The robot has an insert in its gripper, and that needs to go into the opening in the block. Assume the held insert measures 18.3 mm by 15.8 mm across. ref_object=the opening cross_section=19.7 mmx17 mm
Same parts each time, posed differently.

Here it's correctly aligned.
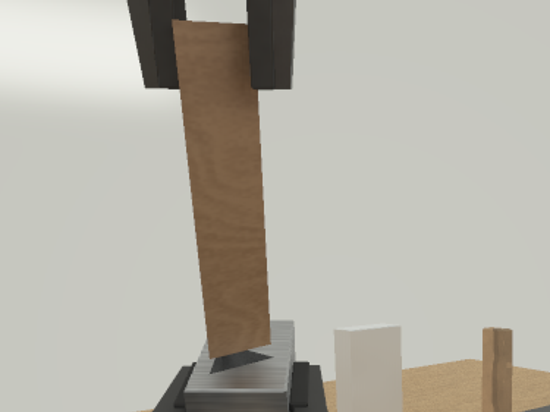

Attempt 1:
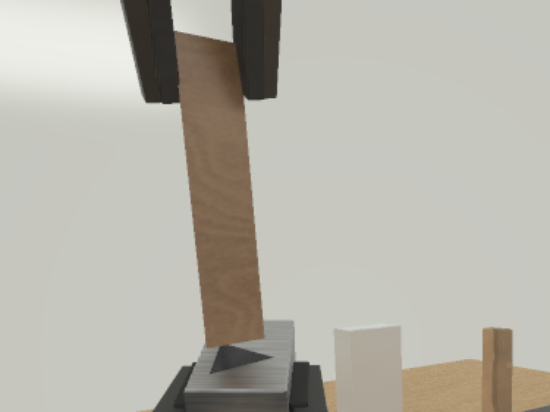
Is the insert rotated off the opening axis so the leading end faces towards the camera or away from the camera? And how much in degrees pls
17° towards
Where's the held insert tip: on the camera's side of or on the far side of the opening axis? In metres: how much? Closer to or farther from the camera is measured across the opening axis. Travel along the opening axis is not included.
0.0014 m to the far side
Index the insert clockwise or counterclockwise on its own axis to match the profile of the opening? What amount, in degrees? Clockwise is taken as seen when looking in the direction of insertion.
8° clockwise
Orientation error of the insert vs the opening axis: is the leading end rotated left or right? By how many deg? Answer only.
0°
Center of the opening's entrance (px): [235, 357]
